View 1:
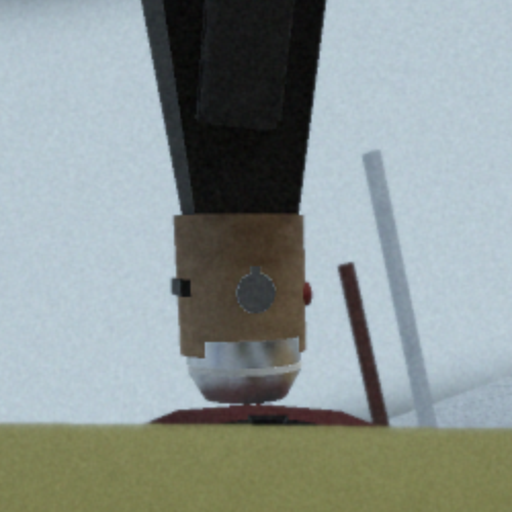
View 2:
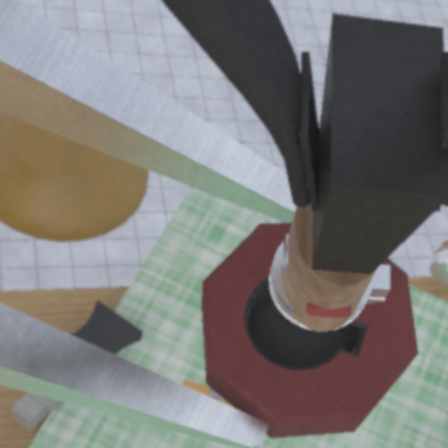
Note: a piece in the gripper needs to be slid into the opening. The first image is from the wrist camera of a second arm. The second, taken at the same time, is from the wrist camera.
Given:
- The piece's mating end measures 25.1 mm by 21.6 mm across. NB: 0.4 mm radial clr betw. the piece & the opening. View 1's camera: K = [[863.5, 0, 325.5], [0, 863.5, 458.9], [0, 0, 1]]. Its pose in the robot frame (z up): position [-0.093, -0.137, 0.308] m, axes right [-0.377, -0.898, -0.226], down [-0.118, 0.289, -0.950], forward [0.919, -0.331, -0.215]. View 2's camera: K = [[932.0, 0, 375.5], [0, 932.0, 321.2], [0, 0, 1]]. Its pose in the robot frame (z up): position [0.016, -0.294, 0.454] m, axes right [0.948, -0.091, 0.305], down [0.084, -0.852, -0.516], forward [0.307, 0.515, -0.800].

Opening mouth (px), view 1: [270, 432]
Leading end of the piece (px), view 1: [245, 396]
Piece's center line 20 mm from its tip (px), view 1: [242, 290]
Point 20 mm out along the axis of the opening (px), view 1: [270, 327]
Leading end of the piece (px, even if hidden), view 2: [315, 293]
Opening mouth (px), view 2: [298, 319]
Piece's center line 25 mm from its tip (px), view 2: [334, 245]
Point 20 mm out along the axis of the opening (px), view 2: [309, 287]
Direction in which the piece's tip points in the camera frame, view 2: [-0.21, 0.35, 0.91]
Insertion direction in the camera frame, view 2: [-0.19, 0.33, 0.93]
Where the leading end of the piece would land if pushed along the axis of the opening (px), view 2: [311, 303]
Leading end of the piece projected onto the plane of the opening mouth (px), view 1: [245, 429]
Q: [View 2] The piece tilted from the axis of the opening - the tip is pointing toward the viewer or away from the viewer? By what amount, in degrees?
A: 2° toward
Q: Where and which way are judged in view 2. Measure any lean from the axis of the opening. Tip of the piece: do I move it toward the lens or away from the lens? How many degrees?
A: Away from the lens, 2°
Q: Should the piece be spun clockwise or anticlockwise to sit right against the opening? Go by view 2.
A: clockwise
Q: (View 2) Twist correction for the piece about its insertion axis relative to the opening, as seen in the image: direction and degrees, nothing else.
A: clockwise 16°
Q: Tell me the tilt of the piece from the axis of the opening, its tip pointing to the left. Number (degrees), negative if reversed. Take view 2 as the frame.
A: 1
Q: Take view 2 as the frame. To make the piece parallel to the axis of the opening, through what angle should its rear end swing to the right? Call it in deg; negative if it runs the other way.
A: -1
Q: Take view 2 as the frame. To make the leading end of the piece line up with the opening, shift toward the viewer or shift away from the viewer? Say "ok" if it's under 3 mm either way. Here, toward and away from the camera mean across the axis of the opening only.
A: Toward
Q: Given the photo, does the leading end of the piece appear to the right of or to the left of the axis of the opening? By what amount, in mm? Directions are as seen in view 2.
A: 2 mm right
